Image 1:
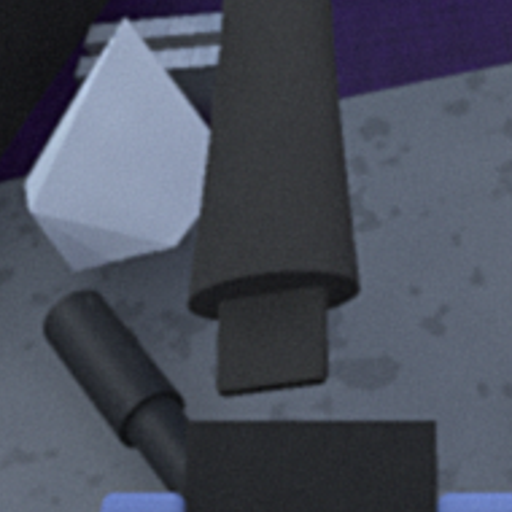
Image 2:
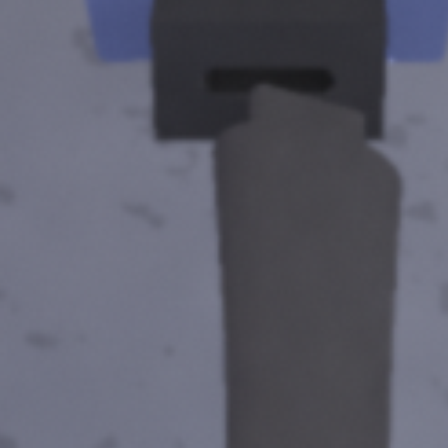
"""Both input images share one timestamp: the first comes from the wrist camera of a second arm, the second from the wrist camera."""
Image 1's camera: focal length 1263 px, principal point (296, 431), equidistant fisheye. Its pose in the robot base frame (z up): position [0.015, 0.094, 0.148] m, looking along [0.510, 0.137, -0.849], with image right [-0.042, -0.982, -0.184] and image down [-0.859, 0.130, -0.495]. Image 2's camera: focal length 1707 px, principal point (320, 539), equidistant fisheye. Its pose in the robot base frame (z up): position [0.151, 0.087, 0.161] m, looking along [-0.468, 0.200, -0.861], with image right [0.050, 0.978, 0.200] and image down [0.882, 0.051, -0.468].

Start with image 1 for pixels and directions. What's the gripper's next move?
Swing the gripped part's tail end 10° toward the camera, pivoting on its tip. Turn it 19° counterclockwise, as seen from its tail end. Shift the gripped part 2.9 mm right. Then push it straight in.
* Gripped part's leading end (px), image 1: (271, 388)
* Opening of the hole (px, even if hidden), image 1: (310, 433)
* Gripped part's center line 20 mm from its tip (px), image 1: (274, 162)
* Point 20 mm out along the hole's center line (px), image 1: (309, 182)
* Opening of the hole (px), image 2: (268, 82)
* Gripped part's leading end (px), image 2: (307, 104)
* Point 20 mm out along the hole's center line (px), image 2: (264, 220)
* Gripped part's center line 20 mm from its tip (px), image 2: (308, 291)
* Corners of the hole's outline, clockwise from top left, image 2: (204, 69), (332, 69), (331, 95), (205, 95)
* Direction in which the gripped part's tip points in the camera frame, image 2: [-0.01, -0.79, 0.62]
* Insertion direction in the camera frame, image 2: [-0.01, -0.67, 0.74]
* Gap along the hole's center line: 3.5 mm
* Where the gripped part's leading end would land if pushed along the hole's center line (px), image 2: (307, 82)
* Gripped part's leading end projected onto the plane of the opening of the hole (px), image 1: (271, 434)
